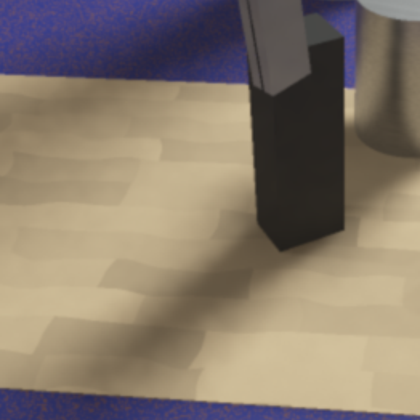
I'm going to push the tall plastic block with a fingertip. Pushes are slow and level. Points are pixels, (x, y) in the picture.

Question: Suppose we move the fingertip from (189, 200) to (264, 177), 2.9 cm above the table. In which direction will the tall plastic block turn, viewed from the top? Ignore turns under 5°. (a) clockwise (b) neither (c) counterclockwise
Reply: a

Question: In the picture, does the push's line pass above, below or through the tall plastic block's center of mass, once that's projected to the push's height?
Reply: Above it

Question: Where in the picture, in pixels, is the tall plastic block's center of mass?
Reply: (297, 136)
